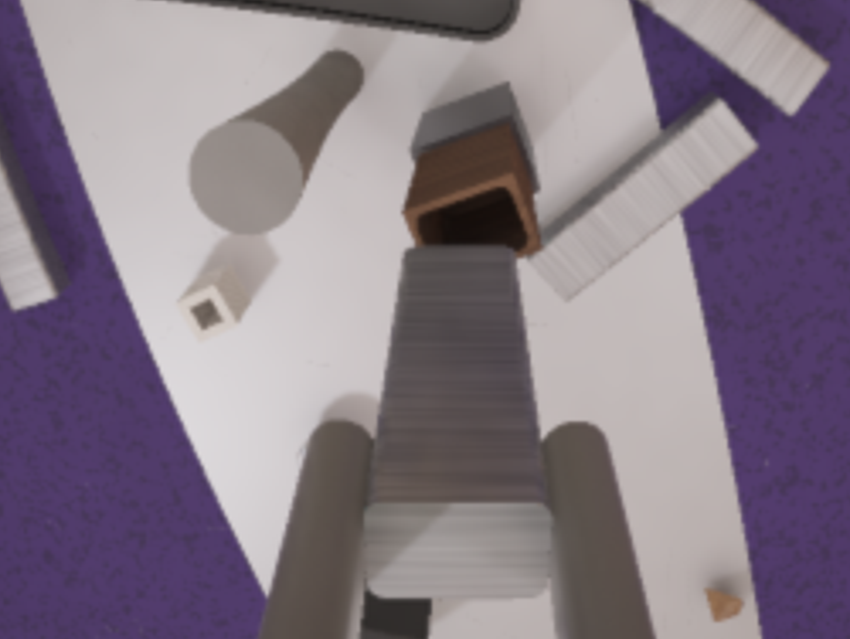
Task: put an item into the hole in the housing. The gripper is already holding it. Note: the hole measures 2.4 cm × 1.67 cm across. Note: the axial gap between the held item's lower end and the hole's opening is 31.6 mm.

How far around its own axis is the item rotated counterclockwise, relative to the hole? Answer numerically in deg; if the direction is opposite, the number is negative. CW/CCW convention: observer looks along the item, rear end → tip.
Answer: -21.2
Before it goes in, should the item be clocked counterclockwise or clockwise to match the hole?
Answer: counterclockwise
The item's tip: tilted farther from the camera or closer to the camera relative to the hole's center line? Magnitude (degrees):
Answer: Closer, 1.4 degrees
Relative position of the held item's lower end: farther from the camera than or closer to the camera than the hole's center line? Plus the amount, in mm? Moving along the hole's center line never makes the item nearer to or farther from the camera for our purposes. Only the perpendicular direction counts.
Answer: Farther, 0.3 mm
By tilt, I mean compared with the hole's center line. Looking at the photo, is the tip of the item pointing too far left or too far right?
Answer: It's pointing too far left.
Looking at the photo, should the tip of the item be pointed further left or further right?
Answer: It should be pointed further right.
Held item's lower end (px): [459, 282]
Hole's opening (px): [472, 232]
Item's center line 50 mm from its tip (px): [458, 408]
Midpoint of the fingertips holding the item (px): [457, 465]
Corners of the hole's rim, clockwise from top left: [411, 217], [508, 182], [532, 246], [437, 279]
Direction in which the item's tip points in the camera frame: [-0.01, -0.31, 0.95]
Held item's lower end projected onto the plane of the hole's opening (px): [463, 232]
